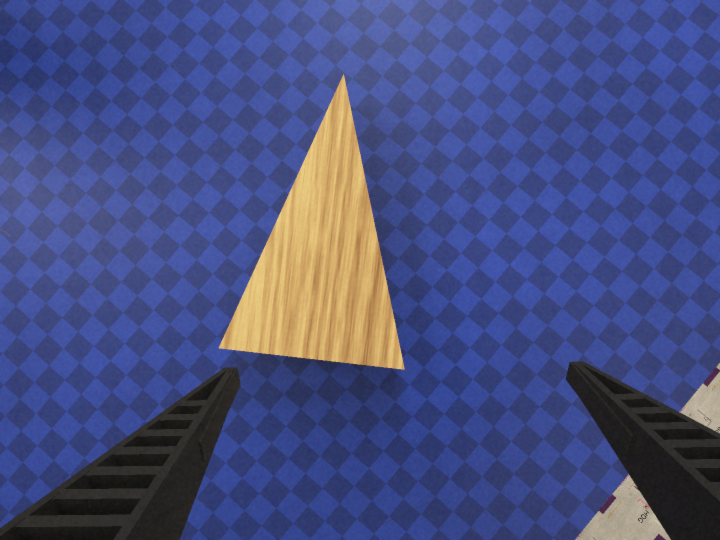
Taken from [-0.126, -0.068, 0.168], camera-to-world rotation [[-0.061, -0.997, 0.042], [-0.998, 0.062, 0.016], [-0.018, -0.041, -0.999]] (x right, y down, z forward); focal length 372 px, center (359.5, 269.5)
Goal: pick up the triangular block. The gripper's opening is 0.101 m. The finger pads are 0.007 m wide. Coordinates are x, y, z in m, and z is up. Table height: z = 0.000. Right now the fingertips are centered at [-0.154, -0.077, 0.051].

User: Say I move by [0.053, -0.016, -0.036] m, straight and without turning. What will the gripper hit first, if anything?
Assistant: The triangular block
